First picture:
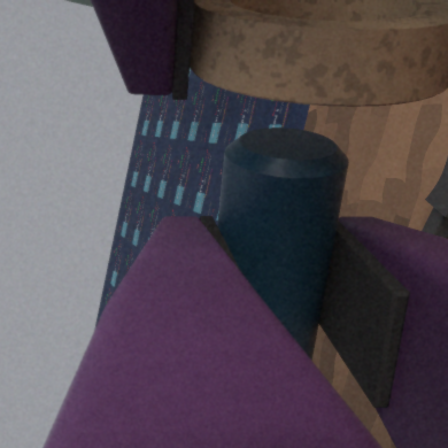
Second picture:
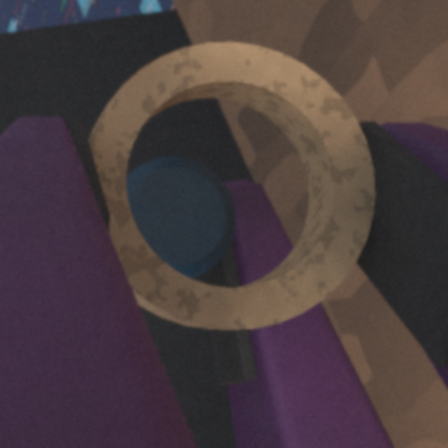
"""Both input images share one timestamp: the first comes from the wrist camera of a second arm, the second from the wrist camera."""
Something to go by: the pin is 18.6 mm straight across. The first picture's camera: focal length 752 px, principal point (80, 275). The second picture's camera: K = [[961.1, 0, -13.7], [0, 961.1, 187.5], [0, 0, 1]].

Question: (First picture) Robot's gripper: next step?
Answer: It's lined up and straight, so guide it straight on.
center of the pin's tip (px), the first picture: (287, 142)
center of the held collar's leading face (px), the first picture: (314, 70)
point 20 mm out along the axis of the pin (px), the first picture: (307, 5)
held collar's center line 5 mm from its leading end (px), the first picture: (320, 35)
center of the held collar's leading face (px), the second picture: (212, 192)
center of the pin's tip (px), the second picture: (176, 216)
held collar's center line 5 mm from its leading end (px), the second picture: (221, 187)
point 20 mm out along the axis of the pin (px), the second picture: (208, 199)
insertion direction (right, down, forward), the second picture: [-0.01, 0.13, 0.99]
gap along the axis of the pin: 11 mm
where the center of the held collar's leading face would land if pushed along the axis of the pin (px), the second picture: (195, 201)
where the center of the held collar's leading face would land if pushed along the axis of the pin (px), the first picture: (304, 139)
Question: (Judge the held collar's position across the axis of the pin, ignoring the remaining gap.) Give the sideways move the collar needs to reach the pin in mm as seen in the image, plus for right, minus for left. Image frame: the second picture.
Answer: -3 mm
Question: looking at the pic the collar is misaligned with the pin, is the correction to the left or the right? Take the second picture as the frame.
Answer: to the left
